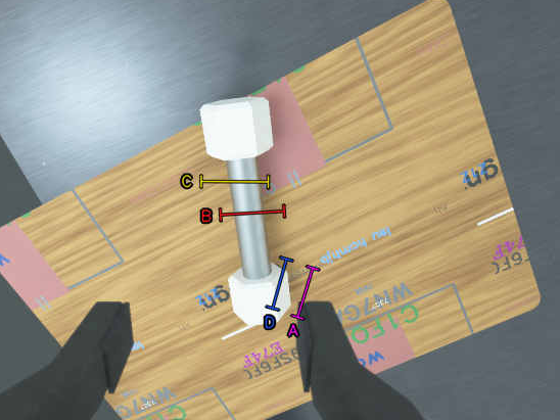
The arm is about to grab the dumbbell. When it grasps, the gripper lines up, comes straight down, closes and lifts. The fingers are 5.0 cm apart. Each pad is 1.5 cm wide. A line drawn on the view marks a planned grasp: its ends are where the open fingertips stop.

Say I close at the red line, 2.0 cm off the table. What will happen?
It's held firmly, and lifts cleanly.
